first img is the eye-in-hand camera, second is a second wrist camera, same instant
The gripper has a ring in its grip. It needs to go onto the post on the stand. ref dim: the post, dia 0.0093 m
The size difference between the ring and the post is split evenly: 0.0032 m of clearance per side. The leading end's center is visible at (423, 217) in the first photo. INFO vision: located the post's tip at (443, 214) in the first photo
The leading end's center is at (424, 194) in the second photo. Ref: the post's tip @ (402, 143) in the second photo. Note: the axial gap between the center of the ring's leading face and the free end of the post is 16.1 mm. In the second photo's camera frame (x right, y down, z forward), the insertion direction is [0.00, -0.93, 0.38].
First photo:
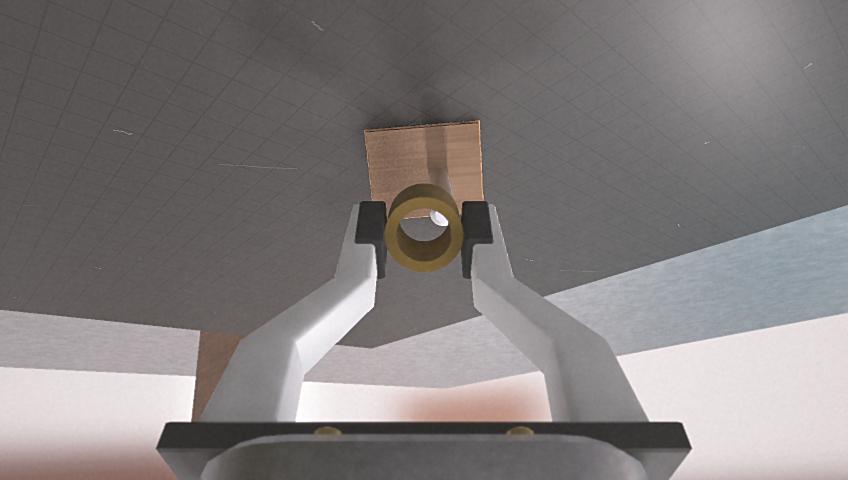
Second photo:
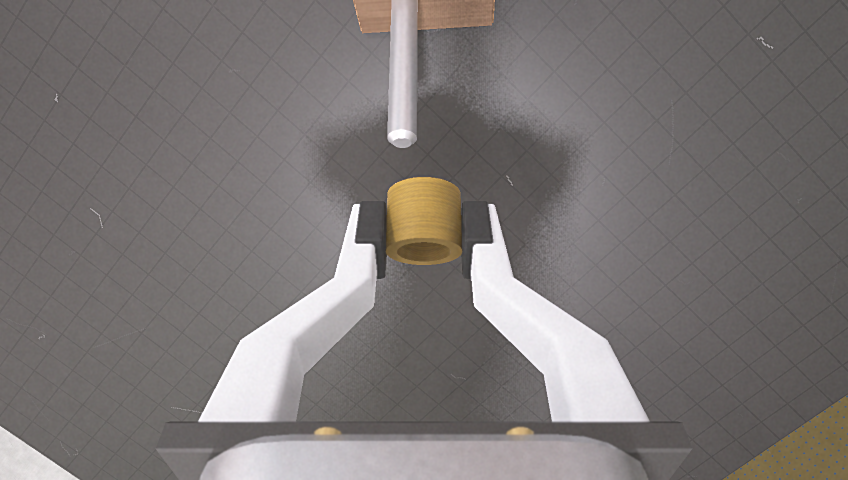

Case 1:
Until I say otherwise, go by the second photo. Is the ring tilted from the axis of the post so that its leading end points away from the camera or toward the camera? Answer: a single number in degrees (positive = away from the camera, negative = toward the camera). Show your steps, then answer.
Leading end at (424, 194)
10 mm back along its center line: (424, 224)
If it were straight, that would be at (424, 224)
The difference has a component of 0.0 px toward the camera
At about 1.36 px/mm, that's 0.0 / 1.36 = 0.0 mm
Its rear end leans asin(0.0 / 10) = 0° that way
=> 0

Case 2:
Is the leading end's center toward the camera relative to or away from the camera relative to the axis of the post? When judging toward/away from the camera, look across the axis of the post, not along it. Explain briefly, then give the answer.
The second photo: leading end at (424, 194), post at (402, 143)
The first photo: leading end at (423, 217), post at (443, 214)
Let g be the gap along the axis, d the offset away from the second photo's camera, and s the offset to the right in the second photo
s ≈ 6.9 mm
In the second photo it looks 15.2 mm out along the axis: 0.84 g + 0.54 d - 0.01 s = 15.2
In the first photo it looks 0.1 mm out along the axis: 0.27 g - 0.95 d - 0.16 s = 0.1
Solving: g = 16.1 mm, d = 3.3 mm
=> Away

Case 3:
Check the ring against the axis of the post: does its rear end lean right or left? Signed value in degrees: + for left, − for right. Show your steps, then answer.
Leading end at (424, 194)
10 mm back along its center line: (424, 224)
If it were straight, that would be at (424, 224)
The difference has a component of 0.0 px right
At about 3.36 px/mm, that's 0.0 / 3.36 = 0.0 mm
Its rear end leans asin(0.0 / 10) = 0° that way
=> 0

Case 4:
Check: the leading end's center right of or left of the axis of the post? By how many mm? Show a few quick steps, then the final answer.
Leading end at (424, 194), post at (402, 143)
Gap along the axis ≈ 16.1 mm
Pushed straight on, it lands at (424, 148)
Its miss has a component of 22.0 px right
Scale that way ≈ 3.19 px/mm
Offset = 22.0 / 3.19 = 6.9 mm
=> Right, 6.9 mm

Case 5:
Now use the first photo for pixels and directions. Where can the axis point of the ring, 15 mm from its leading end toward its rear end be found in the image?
(423, 231)

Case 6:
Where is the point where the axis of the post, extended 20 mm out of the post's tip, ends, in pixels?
(445, 231)

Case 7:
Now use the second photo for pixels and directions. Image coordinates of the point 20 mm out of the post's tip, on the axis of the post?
(401, 200)

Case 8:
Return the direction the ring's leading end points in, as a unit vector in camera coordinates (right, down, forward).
[0.00, -0.93, 0.38]

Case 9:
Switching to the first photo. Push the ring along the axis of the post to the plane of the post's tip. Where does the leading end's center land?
(423, 205)
